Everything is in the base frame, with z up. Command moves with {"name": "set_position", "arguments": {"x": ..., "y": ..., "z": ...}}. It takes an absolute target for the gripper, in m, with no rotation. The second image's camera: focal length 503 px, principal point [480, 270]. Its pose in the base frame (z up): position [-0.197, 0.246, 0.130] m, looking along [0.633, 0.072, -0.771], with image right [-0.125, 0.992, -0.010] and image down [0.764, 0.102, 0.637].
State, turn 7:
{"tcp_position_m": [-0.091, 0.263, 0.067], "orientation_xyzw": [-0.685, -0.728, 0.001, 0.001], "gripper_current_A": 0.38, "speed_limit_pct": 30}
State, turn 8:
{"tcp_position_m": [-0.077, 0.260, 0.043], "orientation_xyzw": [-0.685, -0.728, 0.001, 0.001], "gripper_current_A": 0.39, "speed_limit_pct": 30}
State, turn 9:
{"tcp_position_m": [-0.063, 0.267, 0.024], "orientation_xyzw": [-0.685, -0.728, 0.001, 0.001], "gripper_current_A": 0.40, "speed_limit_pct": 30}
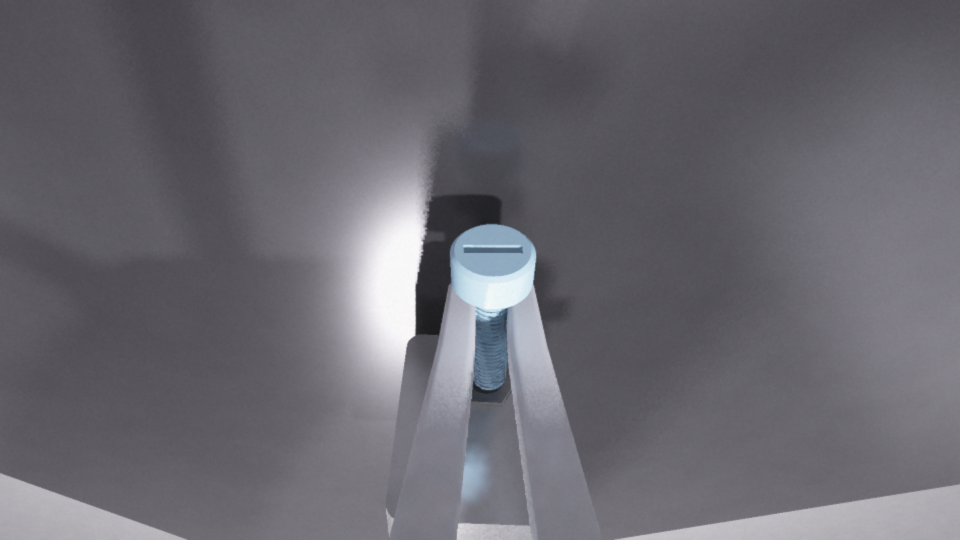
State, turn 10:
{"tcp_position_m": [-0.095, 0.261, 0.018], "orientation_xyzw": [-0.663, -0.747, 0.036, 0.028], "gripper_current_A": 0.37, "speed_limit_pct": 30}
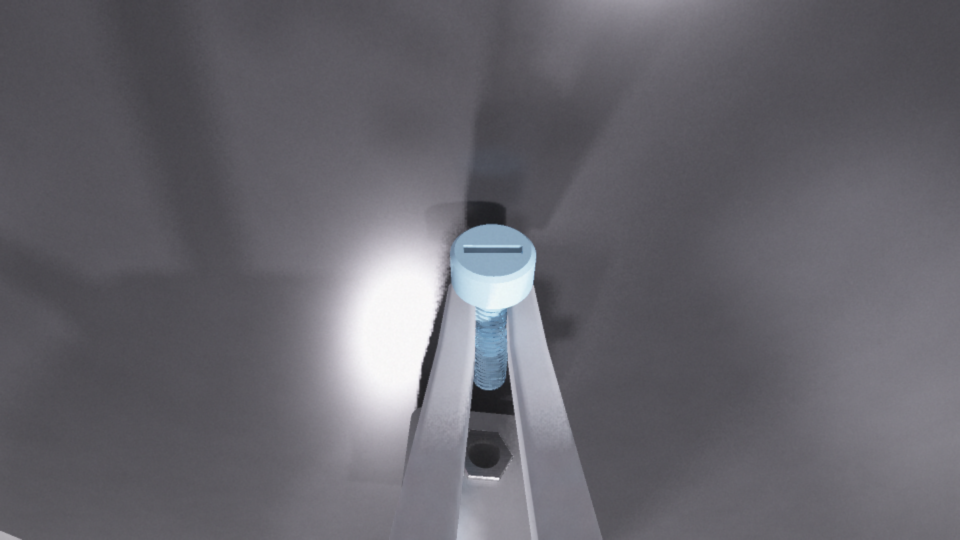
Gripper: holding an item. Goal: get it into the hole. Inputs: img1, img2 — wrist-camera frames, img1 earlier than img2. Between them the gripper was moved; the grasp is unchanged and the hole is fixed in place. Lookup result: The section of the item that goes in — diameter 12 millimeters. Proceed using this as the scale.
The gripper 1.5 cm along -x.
{"name": "set_position", "arguments": {"x": -0.110, "y": 0.261, "z": 0.018}}

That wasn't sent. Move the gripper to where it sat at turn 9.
{"name": "set_position", "arguments": {"x": -0.063, "y": 0.267, "z": 0.024}}
